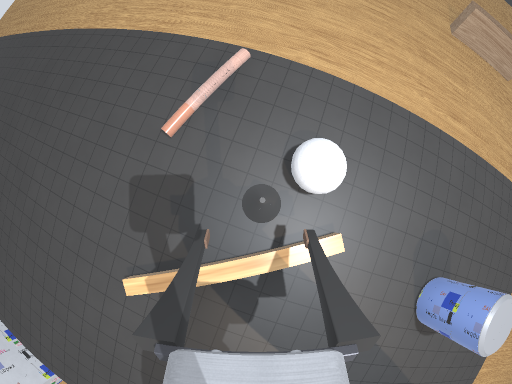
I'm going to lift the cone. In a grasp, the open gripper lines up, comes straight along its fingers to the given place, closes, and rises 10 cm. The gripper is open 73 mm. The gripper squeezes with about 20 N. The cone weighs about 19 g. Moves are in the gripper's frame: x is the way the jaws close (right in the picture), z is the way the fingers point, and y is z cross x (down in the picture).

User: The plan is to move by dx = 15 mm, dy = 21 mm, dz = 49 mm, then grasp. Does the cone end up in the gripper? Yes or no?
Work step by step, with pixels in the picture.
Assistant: Open fingertips: (234, 219) and (307, 219)
Their height above the table: 15 mm
Way in: clear.
Between the pads: nothing. They close 1 mm short of it.
Answer: No

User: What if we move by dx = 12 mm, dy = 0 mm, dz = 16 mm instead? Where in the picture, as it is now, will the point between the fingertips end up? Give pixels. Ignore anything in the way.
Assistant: (270, 221)

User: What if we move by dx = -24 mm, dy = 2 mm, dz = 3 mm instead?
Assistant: (226, 232)

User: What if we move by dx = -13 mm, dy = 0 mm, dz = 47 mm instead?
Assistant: (242, 202)
